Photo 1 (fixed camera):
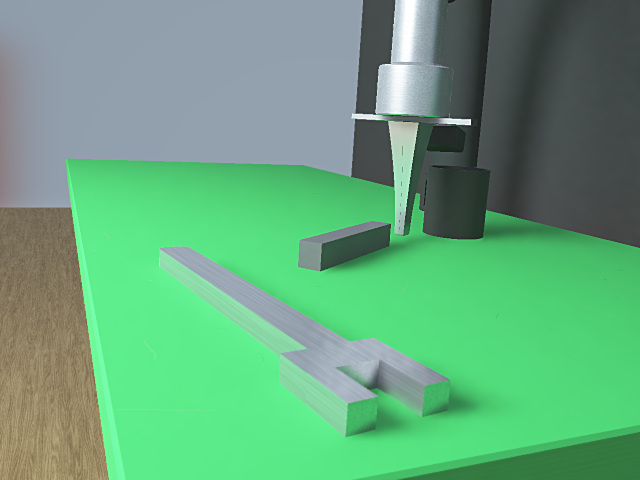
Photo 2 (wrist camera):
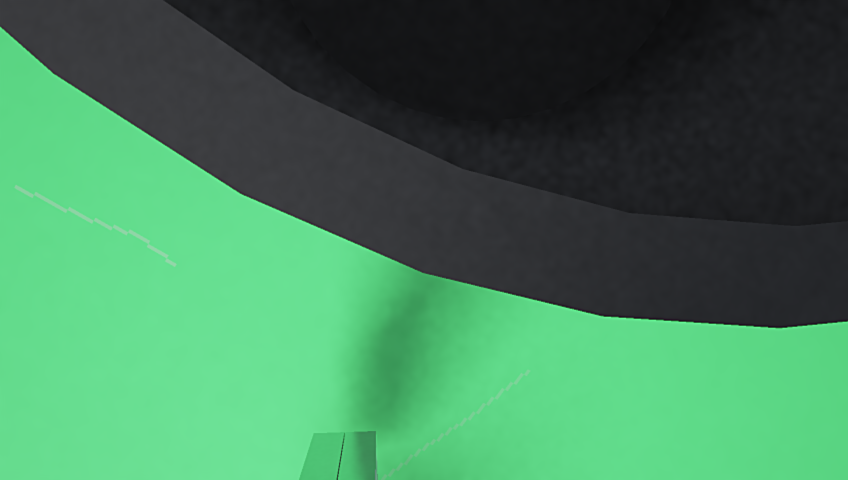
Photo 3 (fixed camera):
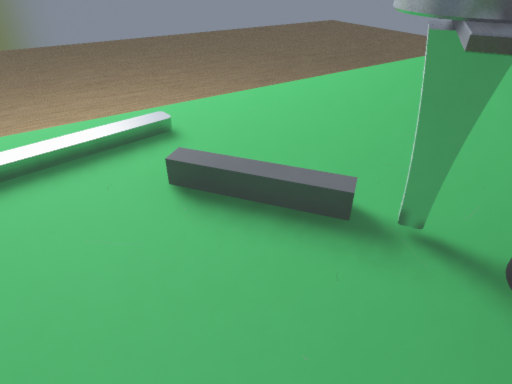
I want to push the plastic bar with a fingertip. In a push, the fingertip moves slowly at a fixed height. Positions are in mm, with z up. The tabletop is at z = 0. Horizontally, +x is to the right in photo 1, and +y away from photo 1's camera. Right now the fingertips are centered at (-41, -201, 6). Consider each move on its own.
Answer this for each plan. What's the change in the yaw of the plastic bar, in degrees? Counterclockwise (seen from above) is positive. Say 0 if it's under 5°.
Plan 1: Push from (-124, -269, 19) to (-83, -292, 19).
-24
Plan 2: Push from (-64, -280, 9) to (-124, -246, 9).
42
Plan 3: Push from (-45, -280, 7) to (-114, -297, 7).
0
